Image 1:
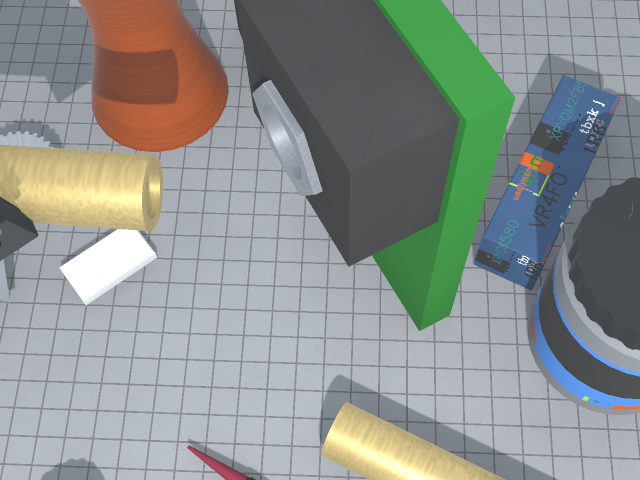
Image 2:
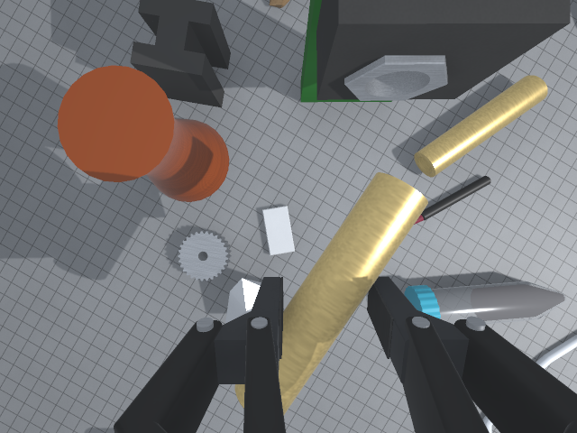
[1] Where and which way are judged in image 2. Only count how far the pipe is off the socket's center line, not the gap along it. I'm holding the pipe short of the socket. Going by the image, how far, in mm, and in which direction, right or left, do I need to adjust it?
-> 1.7 mm, left
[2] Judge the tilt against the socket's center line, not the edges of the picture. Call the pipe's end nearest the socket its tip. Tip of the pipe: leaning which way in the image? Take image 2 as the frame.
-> Right
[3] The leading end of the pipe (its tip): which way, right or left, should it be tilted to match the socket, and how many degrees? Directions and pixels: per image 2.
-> Left, 32°
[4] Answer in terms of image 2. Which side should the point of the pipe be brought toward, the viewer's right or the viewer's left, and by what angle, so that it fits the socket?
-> The viewer's left, 32°
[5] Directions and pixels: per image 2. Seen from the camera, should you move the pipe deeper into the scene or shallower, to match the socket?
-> Deeper
